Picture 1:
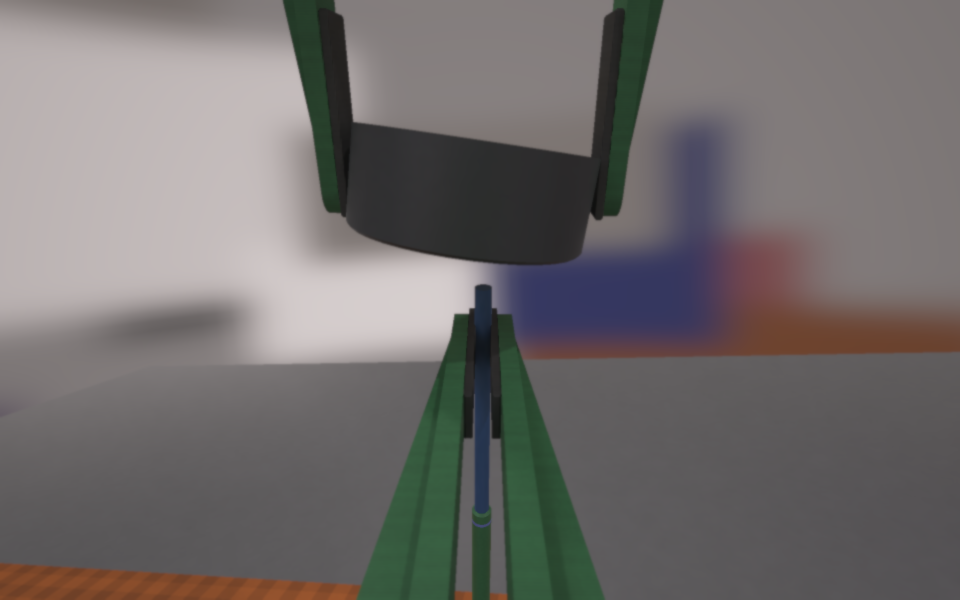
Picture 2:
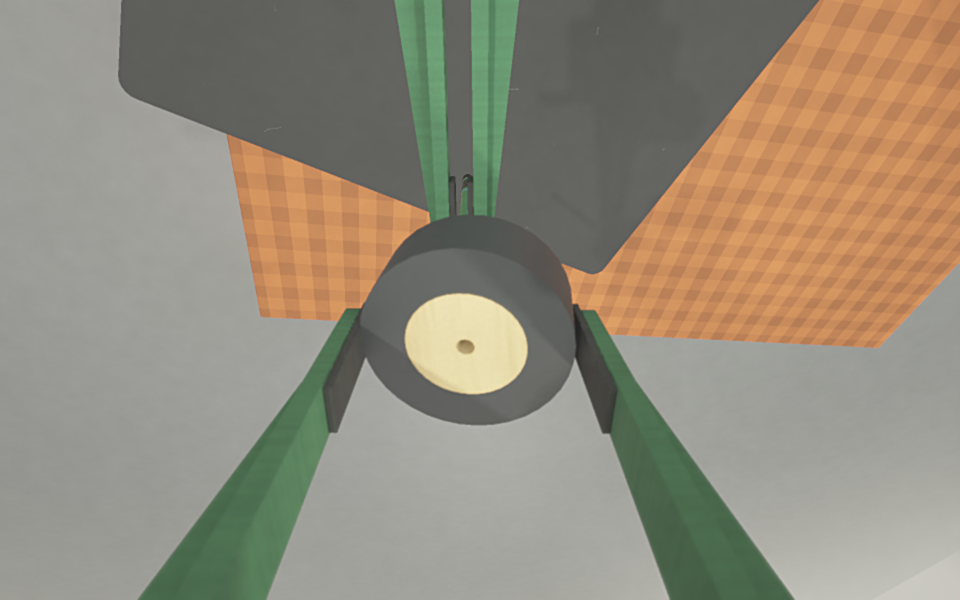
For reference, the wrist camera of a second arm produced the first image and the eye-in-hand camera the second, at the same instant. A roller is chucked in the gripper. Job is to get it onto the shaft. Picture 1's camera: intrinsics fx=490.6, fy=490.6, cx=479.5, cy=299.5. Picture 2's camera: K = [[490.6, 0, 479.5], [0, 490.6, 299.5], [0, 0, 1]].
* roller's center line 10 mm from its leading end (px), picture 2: (471, 323)
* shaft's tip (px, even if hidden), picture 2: (462, 290)
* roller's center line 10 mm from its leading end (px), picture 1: (471, 189)
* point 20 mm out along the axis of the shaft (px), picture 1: (483, 201)

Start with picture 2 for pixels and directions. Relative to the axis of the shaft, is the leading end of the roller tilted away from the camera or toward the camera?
toward

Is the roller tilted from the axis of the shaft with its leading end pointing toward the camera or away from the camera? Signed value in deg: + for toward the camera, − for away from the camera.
+7

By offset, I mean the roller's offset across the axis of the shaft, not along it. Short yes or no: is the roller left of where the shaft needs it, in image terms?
No
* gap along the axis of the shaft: 13.1 mm
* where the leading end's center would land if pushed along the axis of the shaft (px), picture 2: (476, 283)
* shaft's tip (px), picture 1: (483, 287)

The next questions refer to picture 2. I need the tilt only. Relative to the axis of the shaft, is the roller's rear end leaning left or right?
left

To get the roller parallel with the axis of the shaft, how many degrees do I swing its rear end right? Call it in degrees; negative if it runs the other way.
+8
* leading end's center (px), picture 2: (476, 302)
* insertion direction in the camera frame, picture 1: [0.00, 0.91, 0.41]
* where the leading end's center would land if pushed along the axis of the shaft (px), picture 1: (465, 290)
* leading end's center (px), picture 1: (465, 235)
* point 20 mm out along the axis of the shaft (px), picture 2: (460, 321)
